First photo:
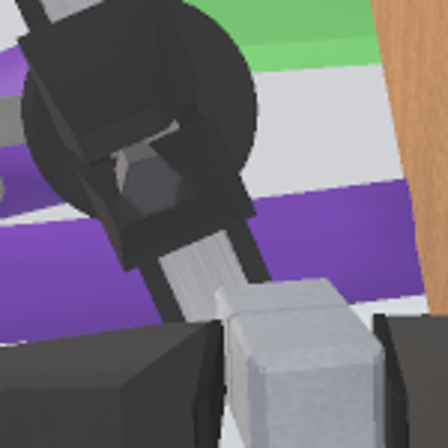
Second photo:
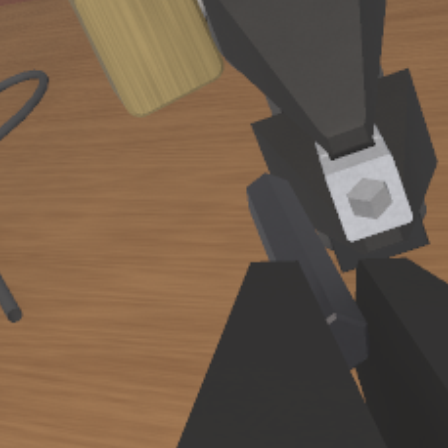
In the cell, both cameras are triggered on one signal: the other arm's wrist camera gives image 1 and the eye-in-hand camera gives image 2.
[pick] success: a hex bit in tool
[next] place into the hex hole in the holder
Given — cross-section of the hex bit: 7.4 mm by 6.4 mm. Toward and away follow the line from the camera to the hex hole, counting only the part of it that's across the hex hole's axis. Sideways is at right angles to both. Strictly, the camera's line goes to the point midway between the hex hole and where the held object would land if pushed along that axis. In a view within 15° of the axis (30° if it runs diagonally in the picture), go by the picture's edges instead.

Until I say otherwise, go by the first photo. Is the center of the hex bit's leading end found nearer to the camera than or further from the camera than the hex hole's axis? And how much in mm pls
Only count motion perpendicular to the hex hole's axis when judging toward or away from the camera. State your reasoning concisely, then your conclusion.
The first photo: tip at [151, 186], hex hole at [275, 333]
The second photo: tip at [268, 194], hex hole at [369, 198]
Let g be the gap along the axis, d the offset away from the first photo's camera, and s the offset to the right in the first photo
s ≈ -5.0 mm
In the first photo it looks 22.0 mm out along the axis: 0.34 g - 0.94 d - 0.05 s = 22.0
In the second photo it looks -6.0 mm out along the axis: 0.36 g + 0.4 d + 0.84 s = -6.0
Solving: g = 14.8 mm, d = -17.8 mm
=> nearer, 17.8 mm

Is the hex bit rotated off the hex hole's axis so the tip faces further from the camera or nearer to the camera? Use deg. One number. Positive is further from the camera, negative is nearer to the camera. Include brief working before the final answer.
Tip at [151, 186]
50 mm back along its center line: [138, 163]
If it were straight, that would be at [128, 128]
The difference has a component of 34.7 px further from the camera
At about 6.38 px/mm, that's 34.7 / 6.38 = 5.4 mm
Its back end leans asin(5.4 / 50) = 6° that way, so its tip points nearer to the camera
=> -6

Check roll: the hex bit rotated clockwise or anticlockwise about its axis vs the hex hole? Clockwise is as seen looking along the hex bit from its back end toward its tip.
clockwise

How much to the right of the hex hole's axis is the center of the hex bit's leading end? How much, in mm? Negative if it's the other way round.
-5.0
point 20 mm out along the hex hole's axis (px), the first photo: [248, 286]
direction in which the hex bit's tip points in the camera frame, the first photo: [0.15, 0.15, -0.98]
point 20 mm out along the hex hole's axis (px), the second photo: [387, 243]
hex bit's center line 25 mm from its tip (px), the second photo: [296, 255]
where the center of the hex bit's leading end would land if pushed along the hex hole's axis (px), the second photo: [264, 165]
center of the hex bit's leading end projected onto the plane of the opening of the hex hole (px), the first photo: [161, 211]

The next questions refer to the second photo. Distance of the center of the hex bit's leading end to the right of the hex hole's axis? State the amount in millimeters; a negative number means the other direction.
-15.4

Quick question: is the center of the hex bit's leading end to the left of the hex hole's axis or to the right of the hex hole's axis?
left

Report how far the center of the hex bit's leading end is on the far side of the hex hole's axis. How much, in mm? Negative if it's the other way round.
-10.3
